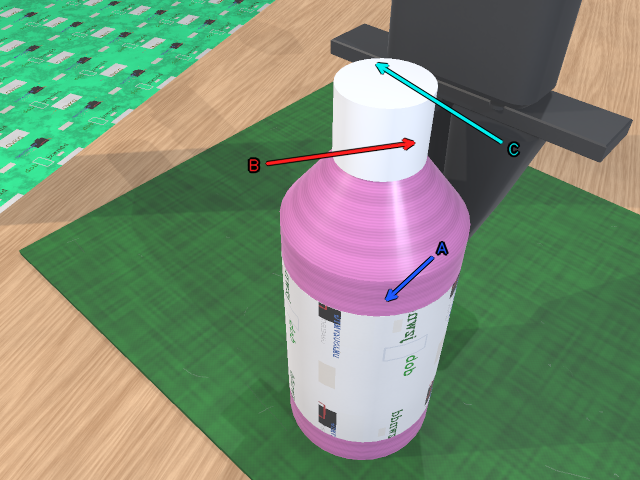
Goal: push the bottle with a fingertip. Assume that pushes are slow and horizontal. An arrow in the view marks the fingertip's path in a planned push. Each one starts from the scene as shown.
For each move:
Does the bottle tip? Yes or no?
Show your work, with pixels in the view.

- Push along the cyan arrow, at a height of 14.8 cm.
Center of mass: (366, 302)
Path: (501, 141) to (378, 64)
The push is 14.8 cm up, and the edge of the base is 3.0 cm past the center of mass.
Tipping takes table friction over about 0.2, and most tables have more.
Answer: Yes

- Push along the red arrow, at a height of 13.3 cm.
Center of mass: (366, 302)
Path: (267, 163) to (412, 143)
The push is 13.3 cm up, and the edge of the base is 3.0 cm past the center of mass.
Tipping takes table friction over about 0.2, and most tables have more.
Answer: Yes
